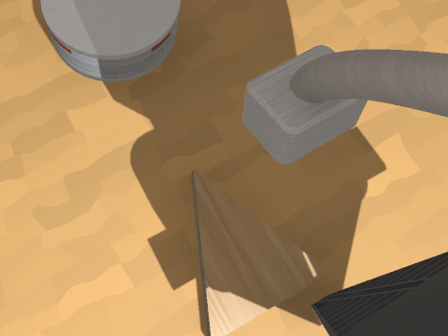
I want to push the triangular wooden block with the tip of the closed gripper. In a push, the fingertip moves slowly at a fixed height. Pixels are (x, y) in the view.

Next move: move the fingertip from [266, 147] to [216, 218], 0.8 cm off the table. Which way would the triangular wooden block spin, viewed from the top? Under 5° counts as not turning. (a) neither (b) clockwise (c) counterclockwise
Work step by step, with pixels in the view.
In the view, it goes mostly down.
The center of mass is at [241, 258].
The push's line passes left of the center of mass.
Pushing down, left of the center of mass, turns it counterclockwise.
Answer: c
